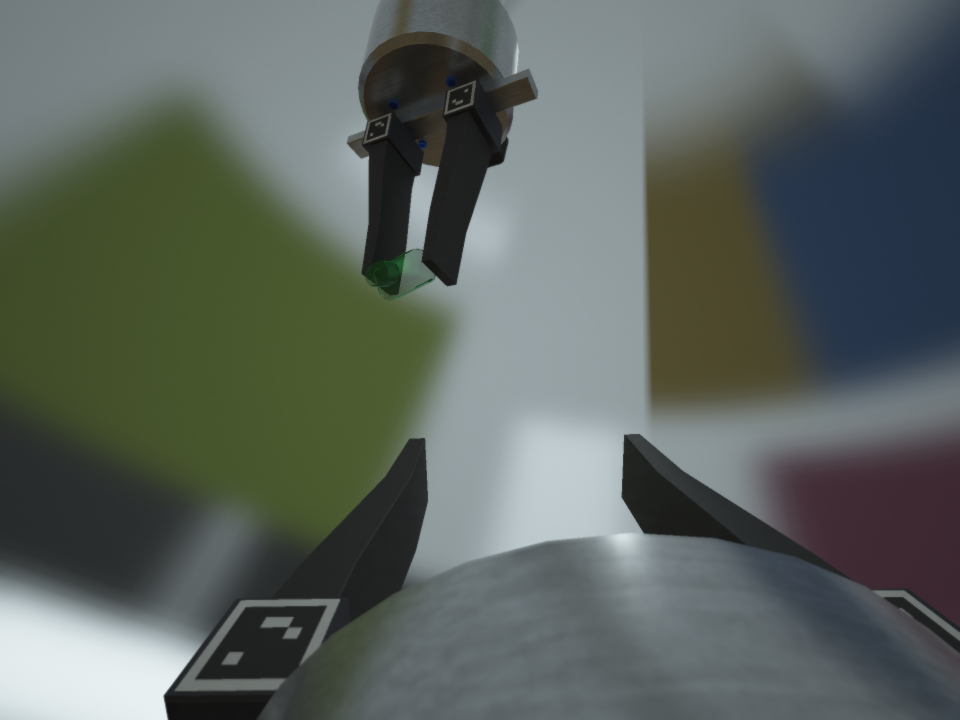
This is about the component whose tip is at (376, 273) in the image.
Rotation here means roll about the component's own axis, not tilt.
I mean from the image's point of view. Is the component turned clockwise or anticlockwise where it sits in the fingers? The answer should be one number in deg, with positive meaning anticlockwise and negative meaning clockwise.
14

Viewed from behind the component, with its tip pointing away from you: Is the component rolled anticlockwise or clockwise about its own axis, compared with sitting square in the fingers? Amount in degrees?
Clockwise, 14°

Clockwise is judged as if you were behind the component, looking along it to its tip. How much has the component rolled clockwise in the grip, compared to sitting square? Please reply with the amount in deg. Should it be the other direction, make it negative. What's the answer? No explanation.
14
